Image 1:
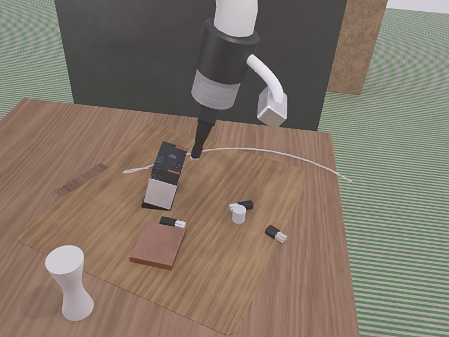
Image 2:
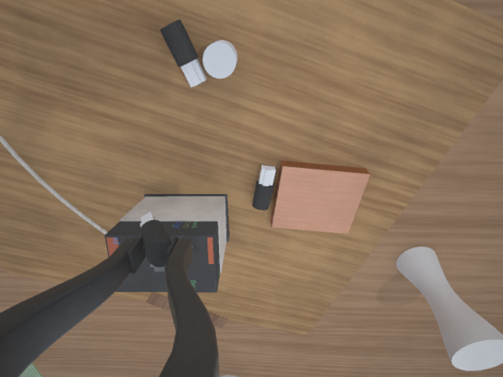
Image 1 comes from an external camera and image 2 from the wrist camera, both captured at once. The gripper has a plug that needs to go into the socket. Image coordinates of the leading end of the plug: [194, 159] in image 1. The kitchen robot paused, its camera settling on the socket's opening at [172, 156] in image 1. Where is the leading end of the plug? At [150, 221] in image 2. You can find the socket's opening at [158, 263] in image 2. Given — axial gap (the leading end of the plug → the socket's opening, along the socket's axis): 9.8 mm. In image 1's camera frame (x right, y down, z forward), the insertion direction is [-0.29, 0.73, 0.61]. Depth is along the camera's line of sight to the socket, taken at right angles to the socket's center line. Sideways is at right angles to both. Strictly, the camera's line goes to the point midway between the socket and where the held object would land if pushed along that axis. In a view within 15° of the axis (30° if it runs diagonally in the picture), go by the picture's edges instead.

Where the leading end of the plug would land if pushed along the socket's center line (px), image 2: [155, 215]
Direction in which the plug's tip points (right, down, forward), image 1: [-0.21, 0.40, 0.89]
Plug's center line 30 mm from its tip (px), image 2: [157, 244]

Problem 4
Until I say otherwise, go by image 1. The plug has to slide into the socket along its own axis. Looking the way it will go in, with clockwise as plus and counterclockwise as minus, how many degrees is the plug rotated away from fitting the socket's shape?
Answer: -23°

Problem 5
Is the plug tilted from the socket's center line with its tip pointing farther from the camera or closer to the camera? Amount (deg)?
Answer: Farther, 26°

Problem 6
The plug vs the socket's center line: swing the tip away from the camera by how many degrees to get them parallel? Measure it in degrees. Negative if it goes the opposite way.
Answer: -26
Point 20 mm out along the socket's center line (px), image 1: [175, 147]
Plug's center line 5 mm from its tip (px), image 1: [194, 157]
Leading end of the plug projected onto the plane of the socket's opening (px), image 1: [192, 163]
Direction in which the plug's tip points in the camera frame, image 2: [-0.41, -0.28, 0.87]
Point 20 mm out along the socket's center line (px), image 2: [148, 281]
